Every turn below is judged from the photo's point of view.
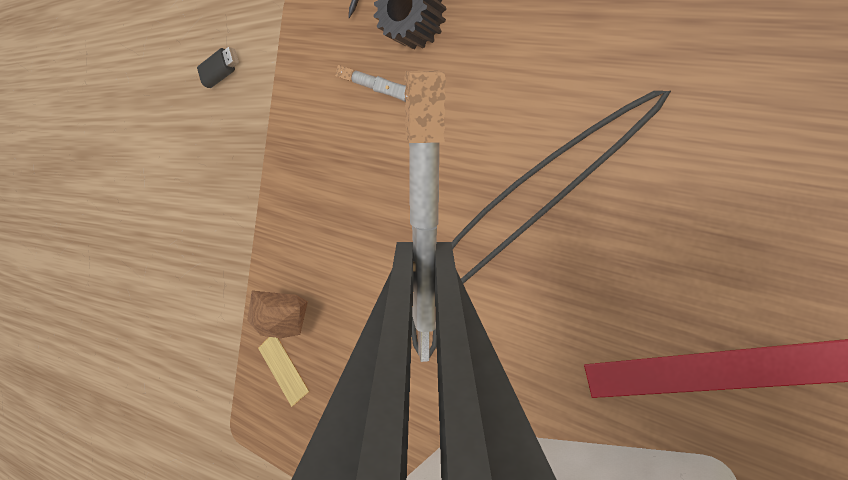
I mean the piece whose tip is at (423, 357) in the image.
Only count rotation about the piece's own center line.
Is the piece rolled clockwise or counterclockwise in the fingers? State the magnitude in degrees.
9 degrees counterclockwise

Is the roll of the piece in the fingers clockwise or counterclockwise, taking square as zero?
Counterclockwise
